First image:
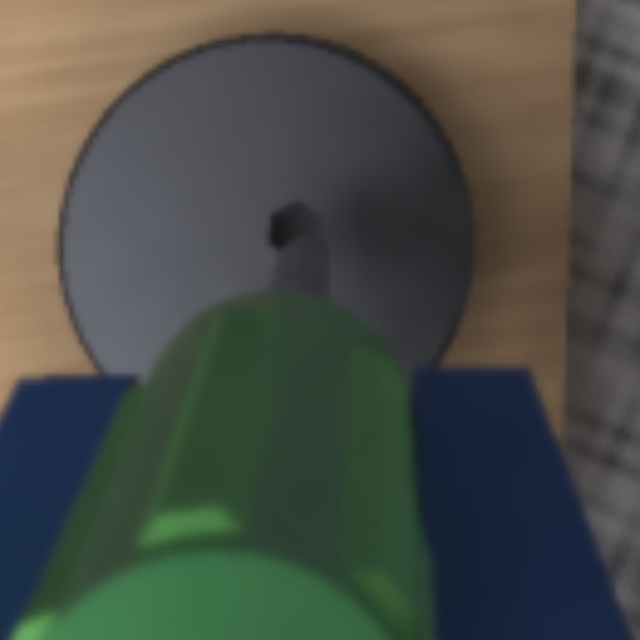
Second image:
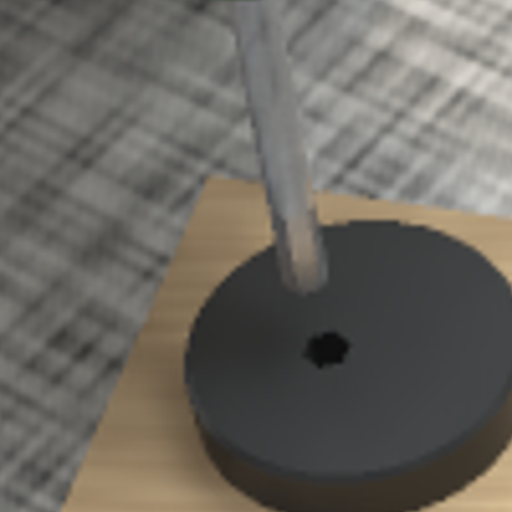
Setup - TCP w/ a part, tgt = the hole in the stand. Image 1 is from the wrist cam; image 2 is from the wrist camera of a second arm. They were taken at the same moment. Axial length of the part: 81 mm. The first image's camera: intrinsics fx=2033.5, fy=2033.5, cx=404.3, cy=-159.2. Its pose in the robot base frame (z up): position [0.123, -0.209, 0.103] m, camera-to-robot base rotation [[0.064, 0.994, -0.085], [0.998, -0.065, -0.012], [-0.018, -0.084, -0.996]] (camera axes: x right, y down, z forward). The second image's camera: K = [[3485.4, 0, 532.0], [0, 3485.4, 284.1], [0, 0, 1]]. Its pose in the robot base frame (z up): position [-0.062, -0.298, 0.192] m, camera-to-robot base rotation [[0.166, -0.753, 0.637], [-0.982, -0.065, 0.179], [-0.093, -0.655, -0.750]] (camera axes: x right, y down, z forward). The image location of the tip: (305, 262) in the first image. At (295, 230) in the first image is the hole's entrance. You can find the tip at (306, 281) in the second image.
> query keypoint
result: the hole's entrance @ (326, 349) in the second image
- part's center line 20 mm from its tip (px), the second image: (274, 117)
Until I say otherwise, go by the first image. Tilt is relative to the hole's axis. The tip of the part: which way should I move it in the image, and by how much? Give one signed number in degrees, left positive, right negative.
-1.6°
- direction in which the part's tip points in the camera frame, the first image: [-0.01, -0.01, 1.00]
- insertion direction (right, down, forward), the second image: [0.09, 0.65, 0.75]
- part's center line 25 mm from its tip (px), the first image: (288, 354)
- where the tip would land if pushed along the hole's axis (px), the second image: (318, 335)
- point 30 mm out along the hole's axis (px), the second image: (279, 129)
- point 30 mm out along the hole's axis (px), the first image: (261, 282)
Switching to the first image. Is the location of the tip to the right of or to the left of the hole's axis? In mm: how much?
right, 1.3 mm
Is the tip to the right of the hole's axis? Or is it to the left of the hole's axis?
right
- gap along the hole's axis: 7.8 mm
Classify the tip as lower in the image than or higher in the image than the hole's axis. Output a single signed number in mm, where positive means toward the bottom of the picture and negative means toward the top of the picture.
1.5
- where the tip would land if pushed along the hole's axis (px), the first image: (312, 250)
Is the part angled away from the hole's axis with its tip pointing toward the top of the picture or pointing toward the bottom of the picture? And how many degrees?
up, 5.7 deg
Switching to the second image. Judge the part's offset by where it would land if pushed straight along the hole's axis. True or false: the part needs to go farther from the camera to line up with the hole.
False
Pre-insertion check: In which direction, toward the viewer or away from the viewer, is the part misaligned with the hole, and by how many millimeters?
Away from the viewer, 1.9 mm
